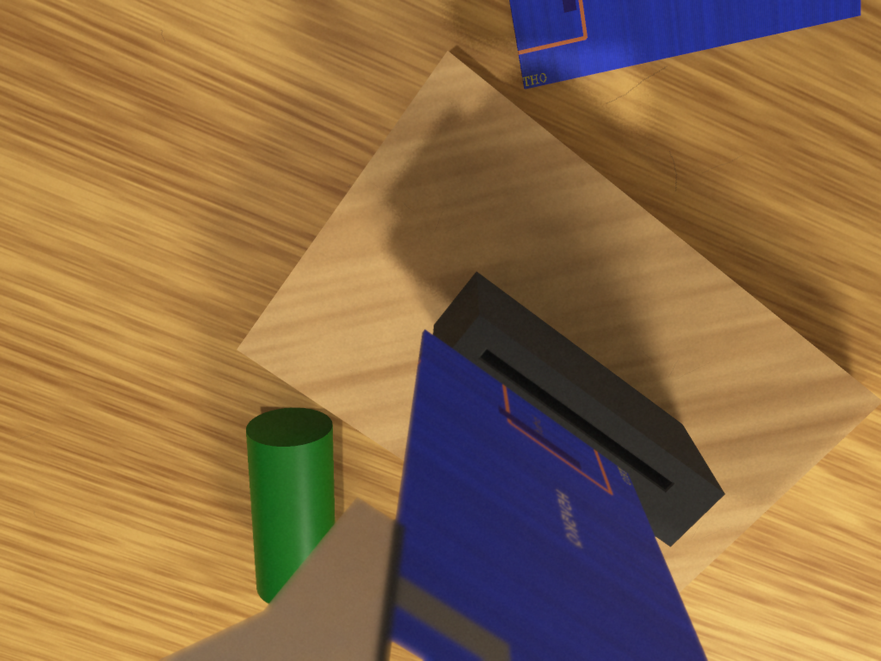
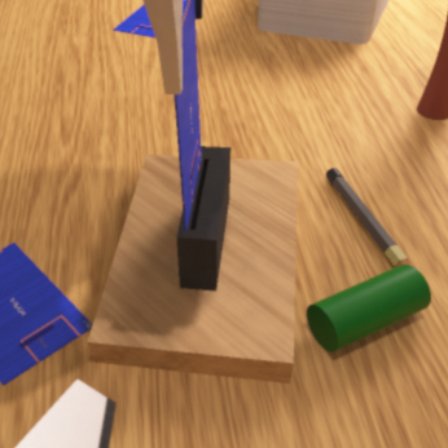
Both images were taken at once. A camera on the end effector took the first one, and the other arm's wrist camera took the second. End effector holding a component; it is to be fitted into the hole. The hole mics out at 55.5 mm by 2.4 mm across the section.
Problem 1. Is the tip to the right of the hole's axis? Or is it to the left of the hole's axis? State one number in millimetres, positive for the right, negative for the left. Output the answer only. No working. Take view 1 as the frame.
-9.7
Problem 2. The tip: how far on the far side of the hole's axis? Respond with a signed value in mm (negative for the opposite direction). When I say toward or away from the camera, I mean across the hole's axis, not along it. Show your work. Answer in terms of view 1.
View 1: tip at x=528, y=404, hole at x=579, y=422
View 2: tip at x=193, y=193, hole at x=199, y=191
Let g be the gap along the axis, d the offset away from view 1's camera, and s the offset to the right in view 1
s ≈ -9.7 mm
In view 1 it looks -6.4 mm out along the axis: 0.47 g + 0.88 d + 0.05 s = -6.4
In view 2 it looks -0.4 mm out along the axis: 0.77 g + 0.45 d + 0.45 s = -0.4
Solving: g = 13.2 mm, d = -13.8 mm
Answer: -13.8
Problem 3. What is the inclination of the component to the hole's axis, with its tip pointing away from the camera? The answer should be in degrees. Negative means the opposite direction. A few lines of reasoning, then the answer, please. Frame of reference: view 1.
If it were straight, the component would be seen about 26° from end-on
It's seen about 25° from end-on
Its tail end leans 26 - 25 = 1° nearer to the camera, so its tip points further from the camera
Answer: +1
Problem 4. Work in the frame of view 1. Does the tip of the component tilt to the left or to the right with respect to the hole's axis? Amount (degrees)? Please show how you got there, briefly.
Tip at x=528, y=404
50 mm back along its center line: x=559, y=549
If it were straight, that would be at x=557, y=554
The difference has a component of 3.2 px to the right
At about 6.94 px/mm, that's 3.2 / 6.94 = 0.5 mm
Its tail end leans asin(0.5 / 50) = 1° that way, so its tip points to the left
Answer: 1° left
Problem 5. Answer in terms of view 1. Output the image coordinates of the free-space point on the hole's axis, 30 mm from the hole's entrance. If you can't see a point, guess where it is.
x=602, y=493
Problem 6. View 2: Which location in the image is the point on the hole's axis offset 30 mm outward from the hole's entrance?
x=198, y=142
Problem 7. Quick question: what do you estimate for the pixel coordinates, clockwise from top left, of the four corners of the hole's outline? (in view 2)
x=203, y=158, x=208, y=159, x=194, y=229, x=189, y=229
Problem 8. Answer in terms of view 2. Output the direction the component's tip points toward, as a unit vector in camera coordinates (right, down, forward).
[0.08, 0.70, 0.71]
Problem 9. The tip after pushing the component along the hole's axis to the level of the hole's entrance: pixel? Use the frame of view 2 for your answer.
x=194, y=213
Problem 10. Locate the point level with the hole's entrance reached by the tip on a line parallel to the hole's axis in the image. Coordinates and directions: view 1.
x=523, y=379
